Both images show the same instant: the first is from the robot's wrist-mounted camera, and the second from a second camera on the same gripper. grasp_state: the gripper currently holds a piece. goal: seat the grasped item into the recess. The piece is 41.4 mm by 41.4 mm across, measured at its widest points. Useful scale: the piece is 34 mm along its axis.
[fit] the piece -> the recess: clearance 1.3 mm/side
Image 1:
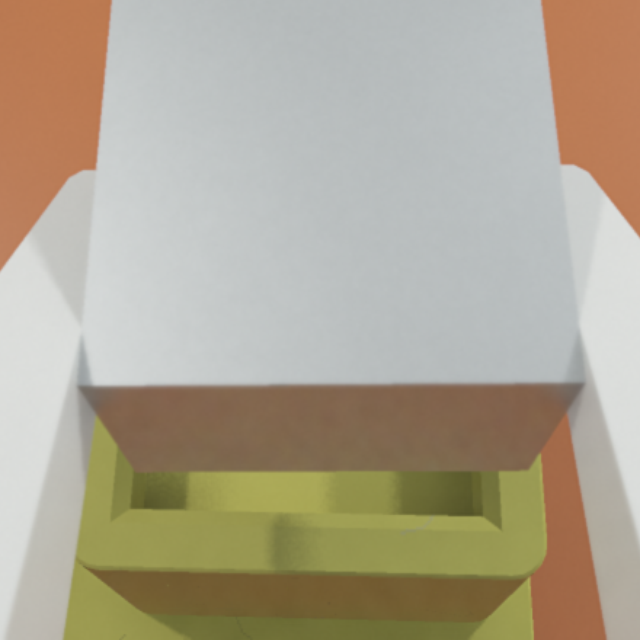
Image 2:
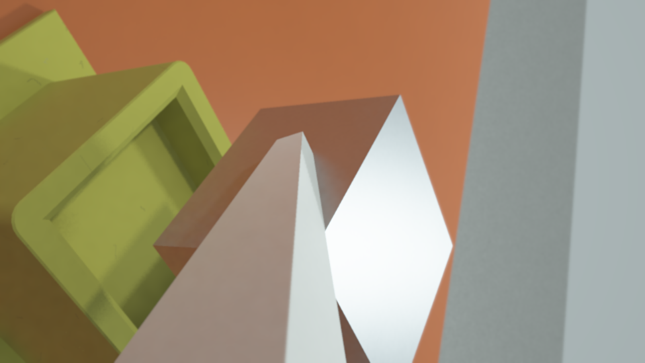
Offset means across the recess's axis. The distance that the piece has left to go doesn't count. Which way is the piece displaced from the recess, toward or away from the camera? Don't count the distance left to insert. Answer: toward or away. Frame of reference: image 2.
away
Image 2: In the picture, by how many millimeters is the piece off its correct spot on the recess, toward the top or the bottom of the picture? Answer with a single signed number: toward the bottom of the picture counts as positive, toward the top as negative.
+3.2 mm
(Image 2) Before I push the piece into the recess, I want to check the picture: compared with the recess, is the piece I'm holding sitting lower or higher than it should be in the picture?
lower
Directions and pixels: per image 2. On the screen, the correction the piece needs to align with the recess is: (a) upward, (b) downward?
(a) upward
